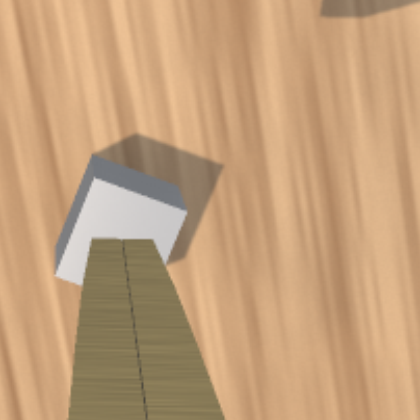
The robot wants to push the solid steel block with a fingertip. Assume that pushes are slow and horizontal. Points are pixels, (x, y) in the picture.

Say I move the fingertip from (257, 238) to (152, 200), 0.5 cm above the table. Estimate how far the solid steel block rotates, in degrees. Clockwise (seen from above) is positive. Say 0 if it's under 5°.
-26
